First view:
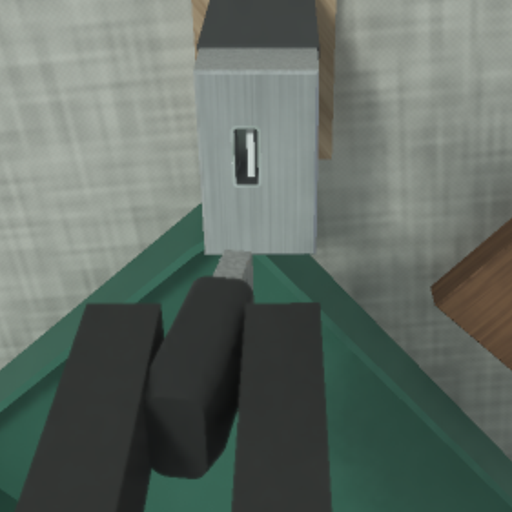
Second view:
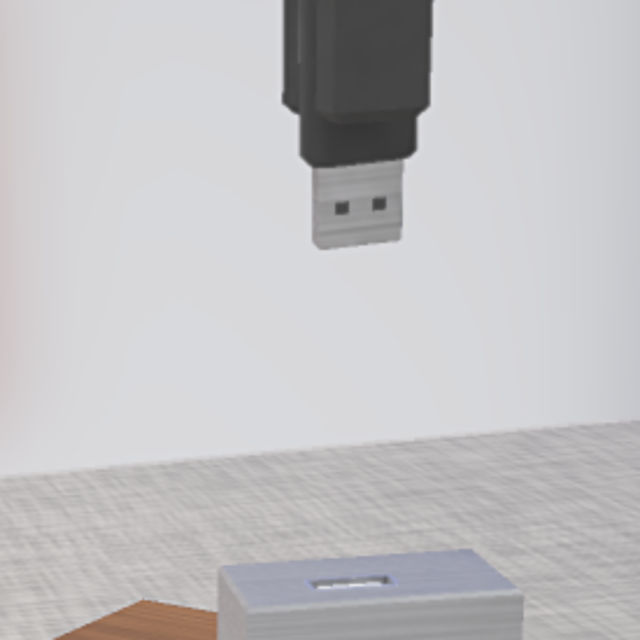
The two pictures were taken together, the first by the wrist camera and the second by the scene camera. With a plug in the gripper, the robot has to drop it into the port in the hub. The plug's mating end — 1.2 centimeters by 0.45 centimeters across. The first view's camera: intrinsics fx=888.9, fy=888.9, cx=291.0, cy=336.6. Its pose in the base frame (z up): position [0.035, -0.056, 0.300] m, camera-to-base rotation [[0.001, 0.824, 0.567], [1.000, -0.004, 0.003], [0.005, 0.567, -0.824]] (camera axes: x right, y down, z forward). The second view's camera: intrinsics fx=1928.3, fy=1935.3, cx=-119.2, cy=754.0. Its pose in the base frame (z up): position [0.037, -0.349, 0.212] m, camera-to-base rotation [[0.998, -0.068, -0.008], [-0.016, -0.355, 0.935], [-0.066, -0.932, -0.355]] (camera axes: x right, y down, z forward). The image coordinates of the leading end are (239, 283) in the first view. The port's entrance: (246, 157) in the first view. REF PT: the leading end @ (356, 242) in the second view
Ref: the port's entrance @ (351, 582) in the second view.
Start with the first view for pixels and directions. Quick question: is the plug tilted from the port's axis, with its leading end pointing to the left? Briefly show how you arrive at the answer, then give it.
Leading end at (239, 283)
30 mm back along its center line: (195, 391)
If it were straight, that would be at (229, 401)
The difference has a component of 34.7 px to the left
At about 7.62 px/mm, that's 34.7 / 7.62 = 4.6 mm
Its tail end leans asin(4.6 / 30) = 9° that way, so its leading end points to the right
So: No
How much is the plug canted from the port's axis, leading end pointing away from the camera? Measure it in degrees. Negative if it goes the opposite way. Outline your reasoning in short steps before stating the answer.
Leading end at (239, 283)
30 mm back along its center line: (195, 391)
If it were straight, that would be at (229, 401)
The difference has a component of 5.6 px nearer to the camera
At about 5.96 px/mm, that's 5.6 / 5.96 = 0.9 mm
Its tail end leans asin(0.9 / 30) = 2° that way, so its leading end points further from the camera
So: 2
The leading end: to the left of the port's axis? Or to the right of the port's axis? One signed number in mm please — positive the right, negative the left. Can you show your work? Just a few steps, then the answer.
Leading end at (239, 283), port at (246, 157)
Gap along the axis ≈ 50.6 mm
Pushed straight in, it lands at (250, 157)
Its miss has a component of 3.9 px to the right
Scale that way ≈ 4.85 px/mm
Offset = 3.9 / 4.85 = 0.8 mm
So: 0.8
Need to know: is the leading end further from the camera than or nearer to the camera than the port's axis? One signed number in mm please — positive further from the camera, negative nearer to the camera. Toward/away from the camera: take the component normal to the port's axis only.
-0.1
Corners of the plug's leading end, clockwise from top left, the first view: (224, 248), (252, 250), (254, 317), (227, 315)
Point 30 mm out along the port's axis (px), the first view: (240, 224)
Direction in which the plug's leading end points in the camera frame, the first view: [0.14, -0.52, 0.84]
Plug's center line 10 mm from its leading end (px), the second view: (357, 171)
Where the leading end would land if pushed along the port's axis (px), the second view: (349, 580)
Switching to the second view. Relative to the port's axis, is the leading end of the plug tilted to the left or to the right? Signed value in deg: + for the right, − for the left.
1
